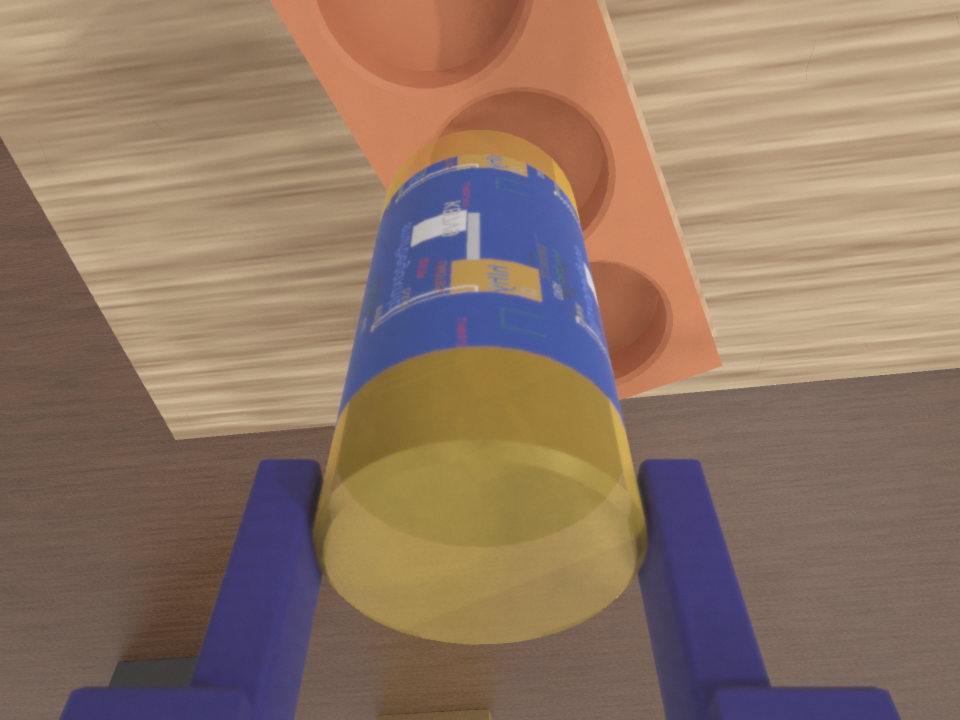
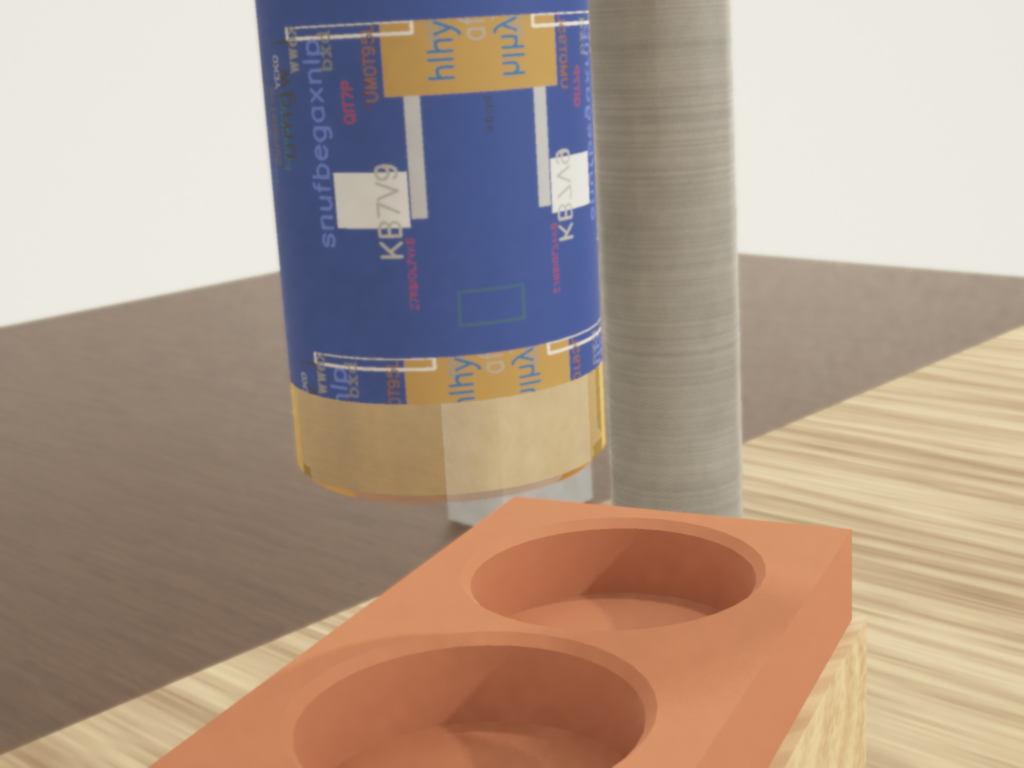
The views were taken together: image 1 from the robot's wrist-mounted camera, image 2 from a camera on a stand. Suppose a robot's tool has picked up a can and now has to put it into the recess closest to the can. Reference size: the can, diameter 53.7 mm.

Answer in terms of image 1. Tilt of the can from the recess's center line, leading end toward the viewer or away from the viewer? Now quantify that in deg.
0°
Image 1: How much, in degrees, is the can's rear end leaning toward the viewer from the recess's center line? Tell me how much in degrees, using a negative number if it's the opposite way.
0
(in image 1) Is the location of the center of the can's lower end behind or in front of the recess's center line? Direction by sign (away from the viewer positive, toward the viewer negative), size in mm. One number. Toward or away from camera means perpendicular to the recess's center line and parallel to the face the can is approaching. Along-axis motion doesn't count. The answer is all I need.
-10.0
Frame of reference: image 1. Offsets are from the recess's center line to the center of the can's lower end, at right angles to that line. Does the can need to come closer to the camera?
No.
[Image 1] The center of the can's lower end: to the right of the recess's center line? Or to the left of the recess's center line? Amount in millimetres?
left, 12.1 mm
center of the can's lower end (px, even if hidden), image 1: (479, 220)
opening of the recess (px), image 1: (518, 185)
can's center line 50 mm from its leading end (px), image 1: (479, 328)
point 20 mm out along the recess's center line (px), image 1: (520, 214)
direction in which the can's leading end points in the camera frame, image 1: [0.00, -0.64, 0.77]
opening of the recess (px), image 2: (468, 708)
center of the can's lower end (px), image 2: (452, 457)
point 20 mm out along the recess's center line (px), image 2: (461, 599)
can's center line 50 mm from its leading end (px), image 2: (433, 170)
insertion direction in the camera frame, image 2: [0.05, 0.97, 0.24]
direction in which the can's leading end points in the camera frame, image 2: [0.05, 0.97, 0.24]
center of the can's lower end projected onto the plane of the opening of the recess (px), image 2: (466, 669)
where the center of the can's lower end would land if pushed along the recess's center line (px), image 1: (479, 158)
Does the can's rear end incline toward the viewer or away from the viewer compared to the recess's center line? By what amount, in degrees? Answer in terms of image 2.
0°
